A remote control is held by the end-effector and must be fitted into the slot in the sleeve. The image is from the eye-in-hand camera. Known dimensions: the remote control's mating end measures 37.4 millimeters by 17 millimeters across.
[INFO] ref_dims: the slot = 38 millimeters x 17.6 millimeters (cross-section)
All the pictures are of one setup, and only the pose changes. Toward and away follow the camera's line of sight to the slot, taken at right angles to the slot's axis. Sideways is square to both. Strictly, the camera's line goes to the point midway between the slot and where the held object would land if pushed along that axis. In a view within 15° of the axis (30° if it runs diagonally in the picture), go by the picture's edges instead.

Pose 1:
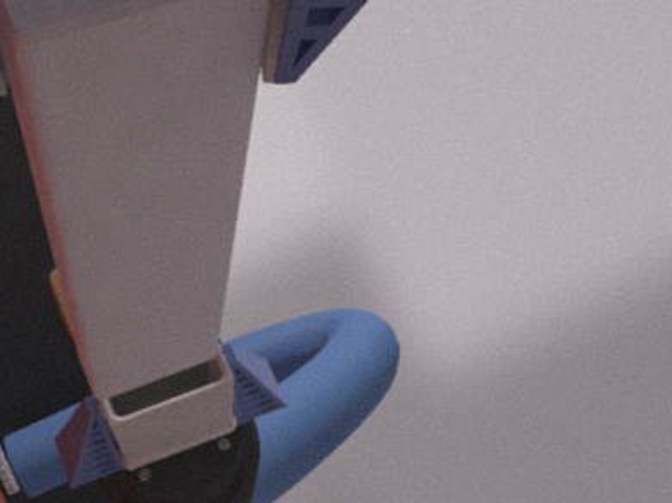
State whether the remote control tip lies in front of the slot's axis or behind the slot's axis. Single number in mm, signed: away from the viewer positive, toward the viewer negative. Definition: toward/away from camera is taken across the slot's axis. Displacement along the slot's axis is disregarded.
-5.9

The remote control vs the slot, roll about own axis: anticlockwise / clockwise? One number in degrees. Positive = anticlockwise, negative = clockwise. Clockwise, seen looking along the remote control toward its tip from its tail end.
2

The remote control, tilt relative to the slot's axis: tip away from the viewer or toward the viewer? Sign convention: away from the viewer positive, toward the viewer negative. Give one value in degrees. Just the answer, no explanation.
-1

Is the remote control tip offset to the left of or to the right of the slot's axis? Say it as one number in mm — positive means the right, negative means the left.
-2.6

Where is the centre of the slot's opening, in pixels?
[161, 374]

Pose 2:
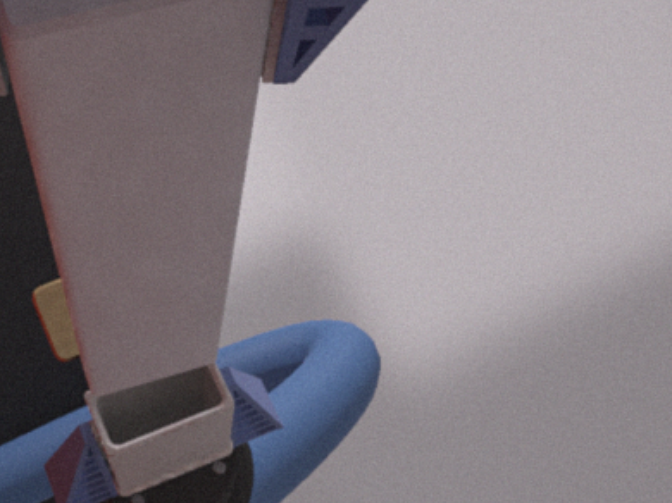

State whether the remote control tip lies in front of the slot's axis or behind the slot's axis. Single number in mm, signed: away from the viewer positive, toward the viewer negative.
4.3

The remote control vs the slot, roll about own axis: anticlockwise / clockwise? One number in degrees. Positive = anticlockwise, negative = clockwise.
-4

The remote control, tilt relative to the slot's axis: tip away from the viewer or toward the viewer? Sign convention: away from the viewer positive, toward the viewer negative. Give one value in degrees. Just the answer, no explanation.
-1

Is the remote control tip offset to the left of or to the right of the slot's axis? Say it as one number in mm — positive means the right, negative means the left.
-1.2

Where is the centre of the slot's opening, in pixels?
[158, 399]

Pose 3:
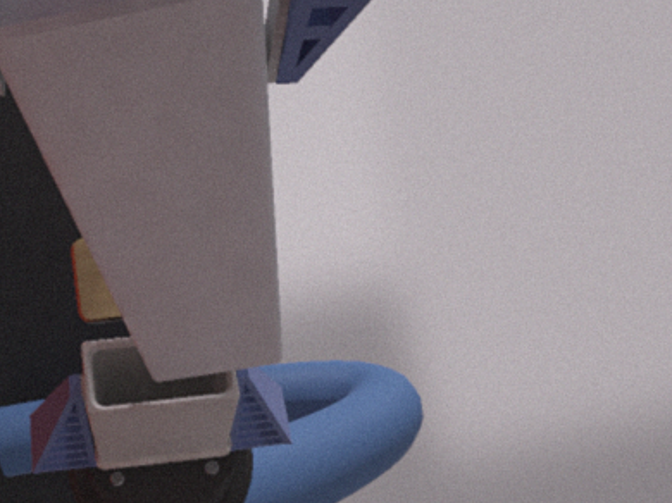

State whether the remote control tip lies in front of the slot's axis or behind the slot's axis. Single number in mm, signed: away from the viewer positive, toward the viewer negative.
7.0

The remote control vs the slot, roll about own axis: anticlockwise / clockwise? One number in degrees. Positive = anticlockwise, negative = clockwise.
-1

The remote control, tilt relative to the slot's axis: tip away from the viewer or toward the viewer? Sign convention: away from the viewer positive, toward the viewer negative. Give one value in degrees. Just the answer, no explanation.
2

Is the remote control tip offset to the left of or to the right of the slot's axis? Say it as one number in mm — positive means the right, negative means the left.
15.2

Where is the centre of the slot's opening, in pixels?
[159, 369]

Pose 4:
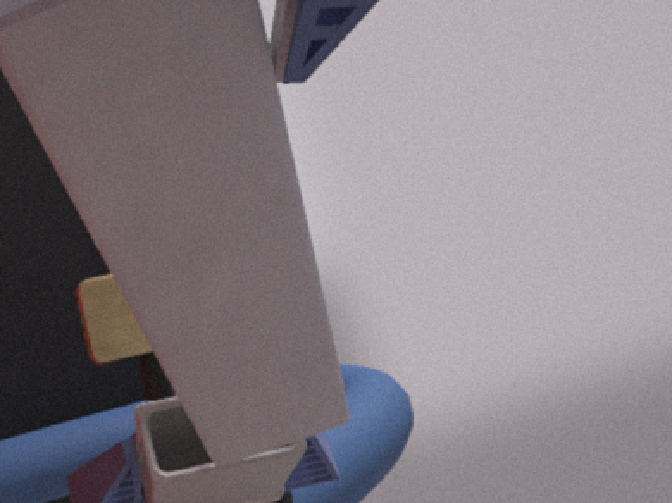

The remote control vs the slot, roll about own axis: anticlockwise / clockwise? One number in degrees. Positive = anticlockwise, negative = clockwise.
1

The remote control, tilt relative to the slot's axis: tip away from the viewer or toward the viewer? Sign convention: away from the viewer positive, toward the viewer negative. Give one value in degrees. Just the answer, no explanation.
-4

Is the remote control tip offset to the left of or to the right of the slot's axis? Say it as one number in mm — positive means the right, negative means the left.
12.9

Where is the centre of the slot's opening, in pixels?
[220, 427]

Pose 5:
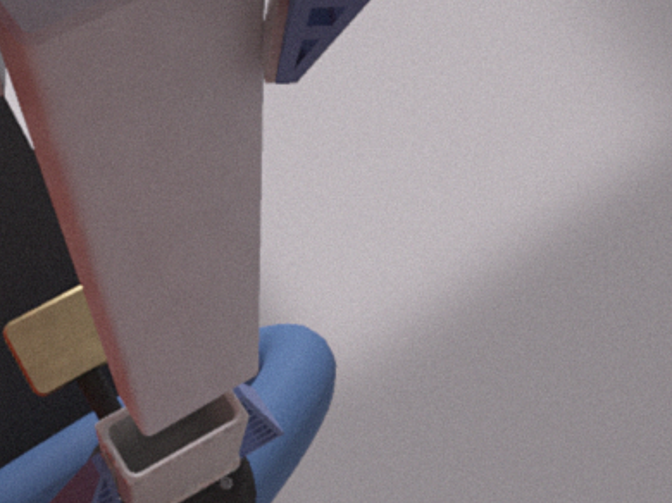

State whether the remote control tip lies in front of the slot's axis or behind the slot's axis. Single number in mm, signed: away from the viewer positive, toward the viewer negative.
2.6

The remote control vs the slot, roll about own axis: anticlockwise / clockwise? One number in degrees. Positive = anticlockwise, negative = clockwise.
0

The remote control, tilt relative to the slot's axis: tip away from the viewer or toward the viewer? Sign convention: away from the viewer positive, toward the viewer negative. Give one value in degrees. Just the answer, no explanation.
-4

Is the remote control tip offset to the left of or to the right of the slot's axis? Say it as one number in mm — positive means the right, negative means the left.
4.5

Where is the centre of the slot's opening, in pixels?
[171, 421]

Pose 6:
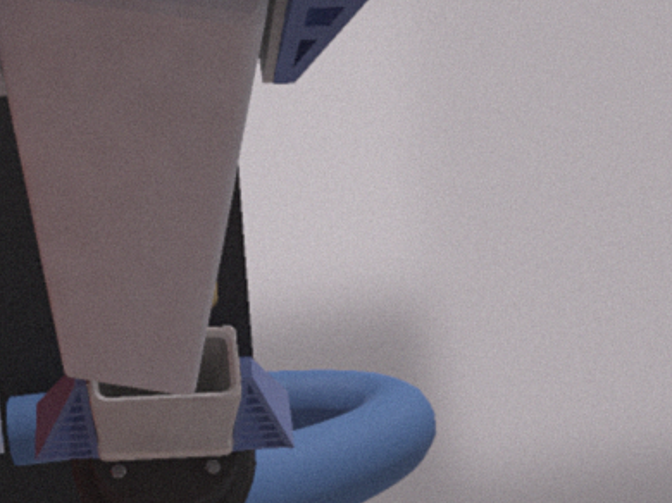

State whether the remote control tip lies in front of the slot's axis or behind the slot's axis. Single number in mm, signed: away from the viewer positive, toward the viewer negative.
0.5

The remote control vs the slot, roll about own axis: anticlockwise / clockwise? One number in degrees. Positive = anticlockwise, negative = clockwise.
-12

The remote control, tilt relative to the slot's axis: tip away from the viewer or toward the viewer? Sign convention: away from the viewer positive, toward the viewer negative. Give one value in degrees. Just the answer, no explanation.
-1

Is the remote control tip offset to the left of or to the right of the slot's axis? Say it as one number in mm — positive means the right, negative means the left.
-8.6

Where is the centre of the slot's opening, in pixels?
[163, 364]

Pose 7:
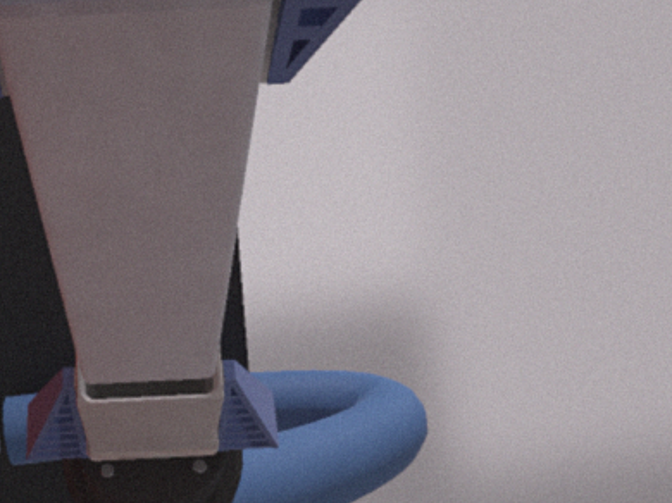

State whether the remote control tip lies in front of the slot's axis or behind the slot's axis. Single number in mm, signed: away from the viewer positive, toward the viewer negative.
0.0

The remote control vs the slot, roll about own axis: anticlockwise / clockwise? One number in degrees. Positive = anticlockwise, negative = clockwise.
0

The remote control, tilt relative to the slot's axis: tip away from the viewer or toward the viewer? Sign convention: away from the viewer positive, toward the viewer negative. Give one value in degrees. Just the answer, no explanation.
0

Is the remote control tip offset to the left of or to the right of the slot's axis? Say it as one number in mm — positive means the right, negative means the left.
0.0

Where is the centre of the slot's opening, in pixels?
[148, 367]

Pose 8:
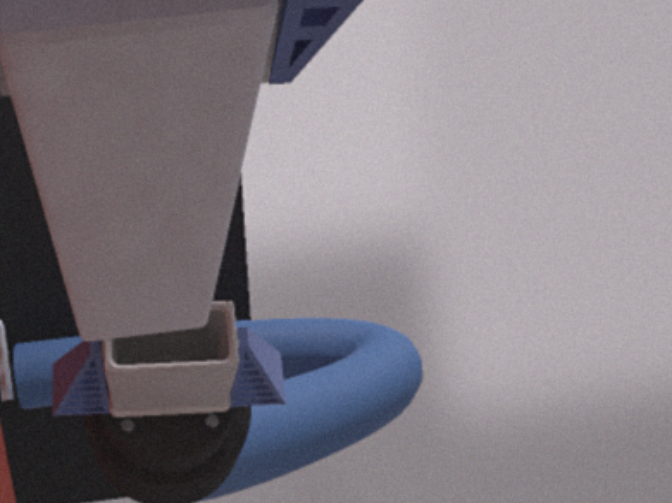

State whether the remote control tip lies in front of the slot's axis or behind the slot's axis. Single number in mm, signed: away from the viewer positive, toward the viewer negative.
-0.6

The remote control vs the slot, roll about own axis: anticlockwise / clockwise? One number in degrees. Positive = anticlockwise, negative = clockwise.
5

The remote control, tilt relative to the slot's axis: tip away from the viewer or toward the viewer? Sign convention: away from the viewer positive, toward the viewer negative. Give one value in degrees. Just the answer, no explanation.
3

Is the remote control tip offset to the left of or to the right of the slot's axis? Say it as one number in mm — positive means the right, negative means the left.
-8.7

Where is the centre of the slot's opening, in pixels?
[169, 335]
